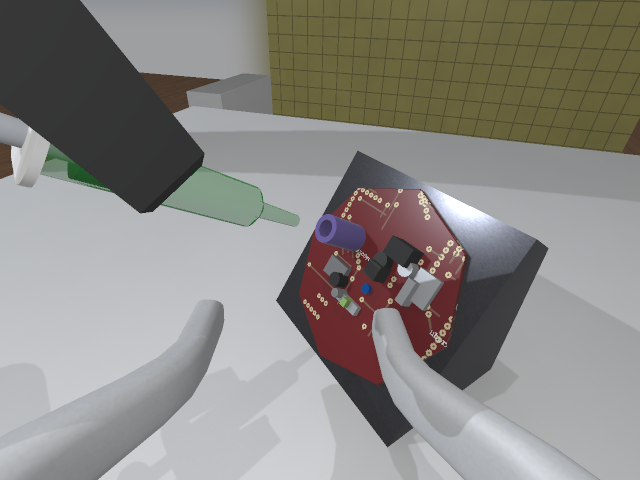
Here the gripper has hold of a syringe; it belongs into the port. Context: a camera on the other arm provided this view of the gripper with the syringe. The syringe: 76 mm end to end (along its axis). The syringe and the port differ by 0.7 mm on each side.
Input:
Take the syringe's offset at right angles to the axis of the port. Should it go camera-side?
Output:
No.
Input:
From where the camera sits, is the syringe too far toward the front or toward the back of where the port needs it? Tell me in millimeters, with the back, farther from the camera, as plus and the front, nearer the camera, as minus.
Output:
-2.0 mm
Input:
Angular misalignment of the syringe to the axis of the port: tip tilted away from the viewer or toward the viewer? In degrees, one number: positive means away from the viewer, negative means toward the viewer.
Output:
6
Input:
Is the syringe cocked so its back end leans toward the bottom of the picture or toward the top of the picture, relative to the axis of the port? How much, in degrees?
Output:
0°
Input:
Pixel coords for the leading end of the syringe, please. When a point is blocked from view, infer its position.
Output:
[295, 220]
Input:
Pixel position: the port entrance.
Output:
[325, 228]
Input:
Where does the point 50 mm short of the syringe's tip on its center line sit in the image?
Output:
[102, 159]
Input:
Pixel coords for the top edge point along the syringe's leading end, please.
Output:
[297, 215]
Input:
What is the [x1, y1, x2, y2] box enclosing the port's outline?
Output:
[319, 219, 332, 236]
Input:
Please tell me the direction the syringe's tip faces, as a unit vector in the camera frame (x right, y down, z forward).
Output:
[0.63, 0.17, 0.76]
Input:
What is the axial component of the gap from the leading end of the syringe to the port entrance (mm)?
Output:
14.2 mm
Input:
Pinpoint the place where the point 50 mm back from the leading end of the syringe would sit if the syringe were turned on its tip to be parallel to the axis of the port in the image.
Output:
[95, 156]
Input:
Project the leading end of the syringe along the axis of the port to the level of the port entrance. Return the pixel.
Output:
[329, 231]
